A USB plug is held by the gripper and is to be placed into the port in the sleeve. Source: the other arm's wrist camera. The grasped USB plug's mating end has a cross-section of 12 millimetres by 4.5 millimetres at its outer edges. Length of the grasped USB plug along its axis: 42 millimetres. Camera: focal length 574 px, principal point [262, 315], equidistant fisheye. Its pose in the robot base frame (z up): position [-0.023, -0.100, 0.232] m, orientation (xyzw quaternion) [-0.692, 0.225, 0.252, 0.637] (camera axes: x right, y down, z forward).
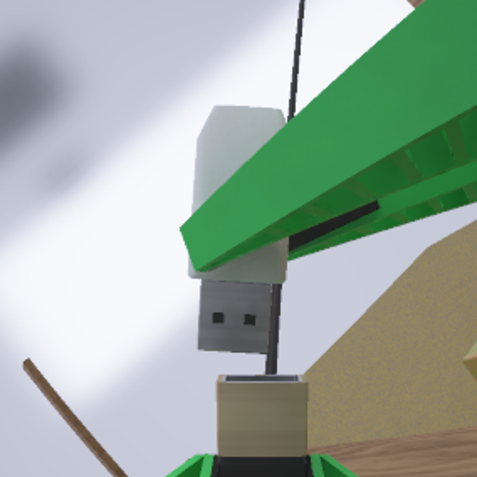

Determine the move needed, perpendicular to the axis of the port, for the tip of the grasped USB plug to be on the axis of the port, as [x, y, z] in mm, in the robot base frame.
[3.9, 0.8, -3.2]
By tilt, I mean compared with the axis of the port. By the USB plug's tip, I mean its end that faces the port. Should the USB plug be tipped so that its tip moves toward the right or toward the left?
Its tip should move toward the right.
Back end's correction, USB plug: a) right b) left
b
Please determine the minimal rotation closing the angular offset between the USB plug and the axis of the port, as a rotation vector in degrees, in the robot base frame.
[0, -4, 0]
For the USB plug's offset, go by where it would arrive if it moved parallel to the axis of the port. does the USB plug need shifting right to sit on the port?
yes
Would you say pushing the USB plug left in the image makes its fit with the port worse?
Yes
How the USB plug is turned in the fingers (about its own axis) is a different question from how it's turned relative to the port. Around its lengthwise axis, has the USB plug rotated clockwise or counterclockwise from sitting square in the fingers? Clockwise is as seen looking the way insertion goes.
counterclockwise
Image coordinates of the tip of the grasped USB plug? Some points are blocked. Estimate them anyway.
[232, 350]
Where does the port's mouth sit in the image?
[262, 378]
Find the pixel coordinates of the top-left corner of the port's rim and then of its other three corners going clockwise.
[226, 375], [297, 375], [299, 381], [224, 381]
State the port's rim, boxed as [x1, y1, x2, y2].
[224, 375, 299, 381]
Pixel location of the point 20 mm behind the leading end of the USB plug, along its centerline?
[239, 234]
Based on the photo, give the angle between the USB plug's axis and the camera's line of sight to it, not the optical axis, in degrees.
82
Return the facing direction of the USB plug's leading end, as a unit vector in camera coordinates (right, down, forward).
[-0.06, 0.99, 0.08]
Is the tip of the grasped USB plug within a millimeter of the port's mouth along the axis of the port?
no
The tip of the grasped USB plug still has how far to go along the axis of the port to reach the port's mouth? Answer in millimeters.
5 mm
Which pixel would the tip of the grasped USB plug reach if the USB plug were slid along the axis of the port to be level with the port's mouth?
[232, 379]
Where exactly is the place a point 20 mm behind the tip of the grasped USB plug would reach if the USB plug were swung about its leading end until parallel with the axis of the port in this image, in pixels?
[232, 233]
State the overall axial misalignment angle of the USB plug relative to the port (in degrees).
4
